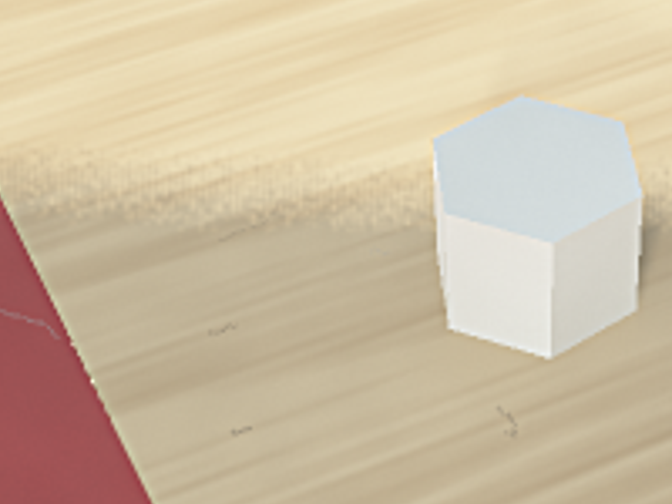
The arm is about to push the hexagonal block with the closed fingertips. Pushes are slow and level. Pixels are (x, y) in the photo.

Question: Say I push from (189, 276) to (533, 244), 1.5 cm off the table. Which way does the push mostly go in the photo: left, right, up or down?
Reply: right

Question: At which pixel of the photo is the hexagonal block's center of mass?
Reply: (535, 225)

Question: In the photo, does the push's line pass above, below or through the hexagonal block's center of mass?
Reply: Below it

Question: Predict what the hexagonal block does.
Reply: It slides, and turns counterclockwise by about 25° (seen from above).
